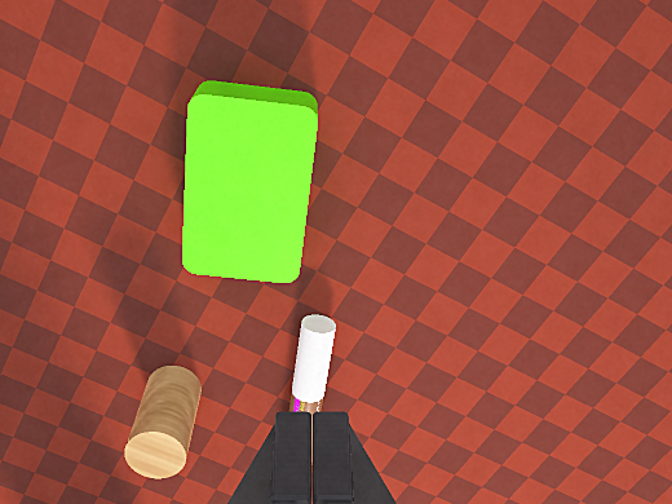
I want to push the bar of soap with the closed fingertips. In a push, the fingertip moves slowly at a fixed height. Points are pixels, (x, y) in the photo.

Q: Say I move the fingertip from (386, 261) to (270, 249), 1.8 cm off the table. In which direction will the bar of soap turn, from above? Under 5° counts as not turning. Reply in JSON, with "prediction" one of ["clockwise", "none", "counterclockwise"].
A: {"prediction": "clockwise"}
